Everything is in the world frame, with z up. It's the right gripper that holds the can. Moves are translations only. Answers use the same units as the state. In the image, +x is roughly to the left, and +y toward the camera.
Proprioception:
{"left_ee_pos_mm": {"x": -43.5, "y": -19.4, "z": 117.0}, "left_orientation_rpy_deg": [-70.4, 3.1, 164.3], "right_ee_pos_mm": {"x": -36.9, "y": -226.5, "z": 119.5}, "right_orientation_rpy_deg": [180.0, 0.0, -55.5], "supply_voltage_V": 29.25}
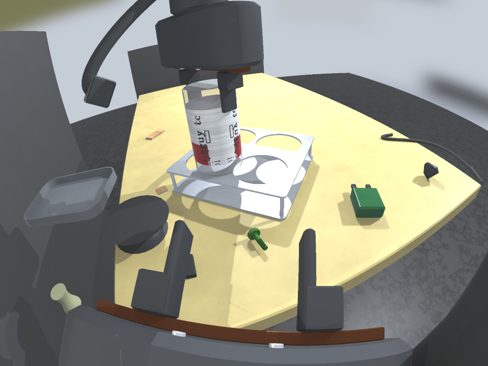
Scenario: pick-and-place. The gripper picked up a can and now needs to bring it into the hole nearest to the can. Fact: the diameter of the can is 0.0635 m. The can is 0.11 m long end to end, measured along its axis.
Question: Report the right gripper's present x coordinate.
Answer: -36.9
